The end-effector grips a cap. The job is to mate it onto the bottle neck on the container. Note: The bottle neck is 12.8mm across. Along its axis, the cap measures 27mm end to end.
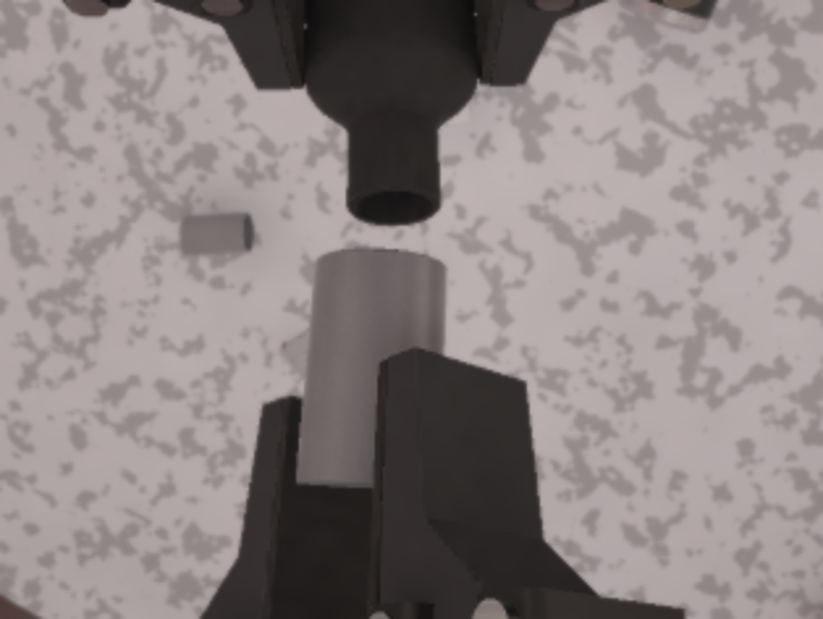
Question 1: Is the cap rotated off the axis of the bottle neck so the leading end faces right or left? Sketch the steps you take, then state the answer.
Leading end at [381, 264]
20 mm back along its center line: [371, 424]
If it were straight, that would be at [383, 421]
The difference has a component of 12.0 px left
At about 8.26 px/mm, that's 12.0 / 8.26 = 1.5 mm
Its rear end leans asin(1.5 / 20) = 4° that way, so its leading end points right
Answer: Right
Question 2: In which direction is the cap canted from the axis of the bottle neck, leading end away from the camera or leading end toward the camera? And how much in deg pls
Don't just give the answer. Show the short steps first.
If it were straight, the cap would be seen about 69° from end-on
It's seen about 76° from end-on
Its rear end leans 76 - 69 = 7° away from the camera, so its leading end points toward the camera
Answer: Toward, 7°
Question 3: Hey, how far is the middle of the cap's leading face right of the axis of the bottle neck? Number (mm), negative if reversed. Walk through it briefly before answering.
Leading end at [381, 264], bottle neck at [394, 207]
Gap along the axis ≈ 8.0 mm
Pushed straight on, it lands at [380, 208]
Its miss has a component of 13.6 px left
Scale that way ≈ 7.47 px/mm
Offset = 13.6 / 7.47 = 1.8 mm
Answer: -1.8
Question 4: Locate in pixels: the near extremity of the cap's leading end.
[380, 247]
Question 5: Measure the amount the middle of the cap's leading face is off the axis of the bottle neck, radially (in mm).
1.8 mm
